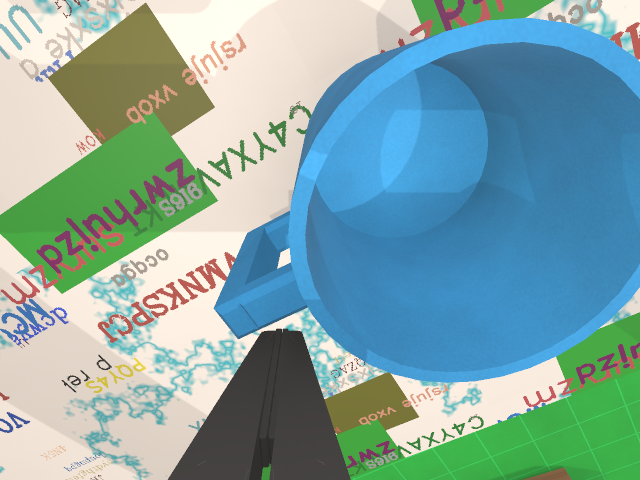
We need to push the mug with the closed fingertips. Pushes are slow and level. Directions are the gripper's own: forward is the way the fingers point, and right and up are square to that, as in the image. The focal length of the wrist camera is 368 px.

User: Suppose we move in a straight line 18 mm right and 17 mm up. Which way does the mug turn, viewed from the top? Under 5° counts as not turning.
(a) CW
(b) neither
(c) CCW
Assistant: b

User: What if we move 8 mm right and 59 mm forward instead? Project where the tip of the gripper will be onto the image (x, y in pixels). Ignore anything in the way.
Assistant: [312, 250]

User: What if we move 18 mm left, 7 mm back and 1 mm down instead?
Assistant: [215, 361]

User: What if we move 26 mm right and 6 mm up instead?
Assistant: [375, 324]

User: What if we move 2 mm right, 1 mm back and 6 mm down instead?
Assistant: [288, 359]

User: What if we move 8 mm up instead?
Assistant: [280, 317]

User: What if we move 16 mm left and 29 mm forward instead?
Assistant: [246, 287]
